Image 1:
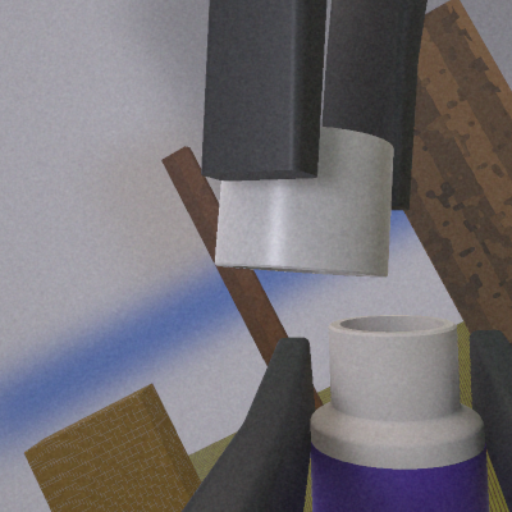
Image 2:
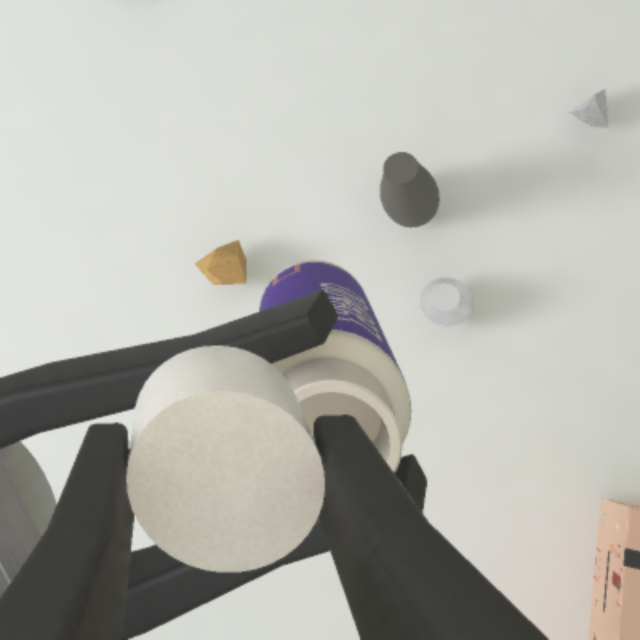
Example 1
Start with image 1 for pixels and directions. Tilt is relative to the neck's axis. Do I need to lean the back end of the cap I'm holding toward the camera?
Yes.
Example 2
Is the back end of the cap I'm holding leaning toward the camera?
No.
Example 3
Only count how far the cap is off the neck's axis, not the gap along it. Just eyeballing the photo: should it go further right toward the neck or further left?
It should go further right.
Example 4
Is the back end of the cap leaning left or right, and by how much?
Right, 5.1°
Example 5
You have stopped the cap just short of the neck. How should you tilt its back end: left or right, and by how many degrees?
Left, 5.1°
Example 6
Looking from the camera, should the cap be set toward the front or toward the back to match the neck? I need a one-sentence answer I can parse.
It should be set toward the back.
